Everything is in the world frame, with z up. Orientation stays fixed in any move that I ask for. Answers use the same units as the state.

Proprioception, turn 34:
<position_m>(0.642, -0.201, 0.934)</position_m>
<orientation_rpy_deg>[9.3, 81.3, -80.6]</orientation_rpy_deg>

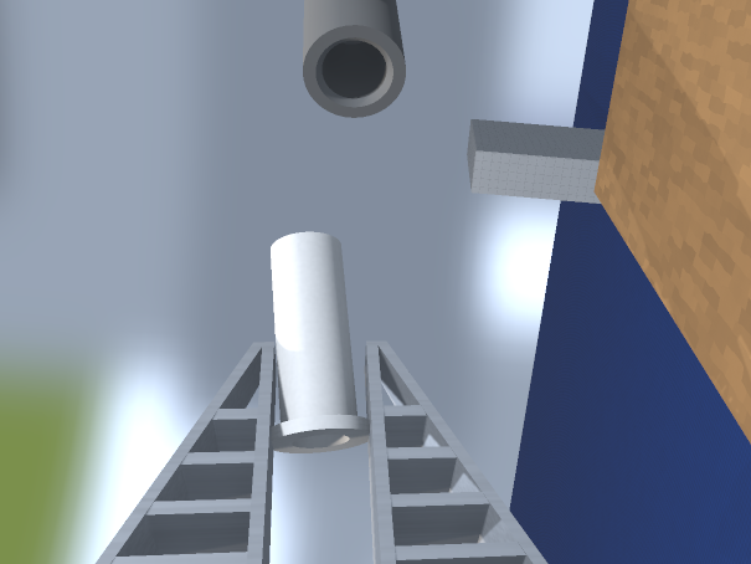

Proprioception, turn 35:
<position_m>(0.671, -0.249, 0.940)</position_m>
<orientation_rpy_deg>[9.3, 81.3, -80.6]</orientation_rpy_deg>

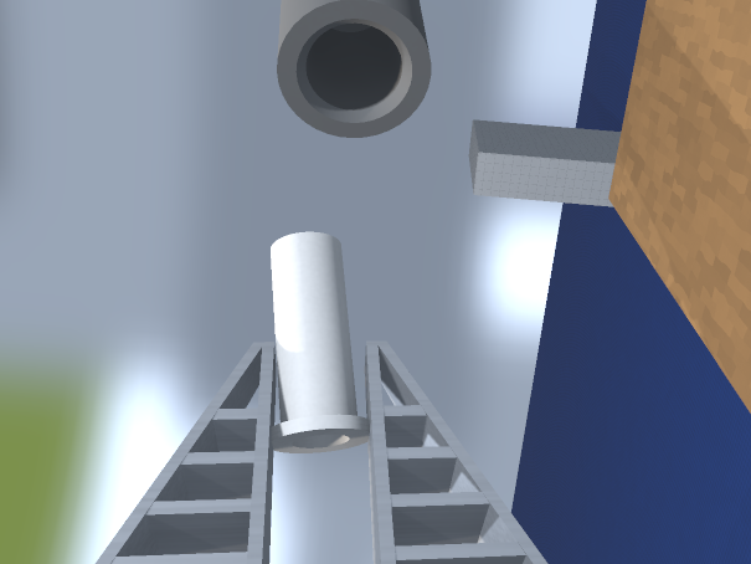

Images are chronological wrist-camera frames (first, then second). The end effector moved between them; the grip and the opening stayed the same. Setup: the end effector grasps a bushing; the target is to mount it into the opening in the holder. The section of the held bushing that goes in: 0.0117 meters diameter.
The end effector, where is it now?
(0.671, -0.249, 0.940)
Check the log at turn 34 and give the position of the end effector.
(0.642, -0.201, 0.934)
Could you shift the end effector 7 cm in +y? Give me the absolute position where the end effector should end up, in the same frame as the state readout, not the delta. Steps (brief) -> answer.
Now at (0.671, -0.249, 0.940)
Move by (0.000, 0.070, 0.000)
x: 0.671 + 0.000 = 0.671
y: -0.249 + 0.070 = -0.179
z: 0.940 + 0.000 = 0.940
So: (0.671, -0.179, 0.940)
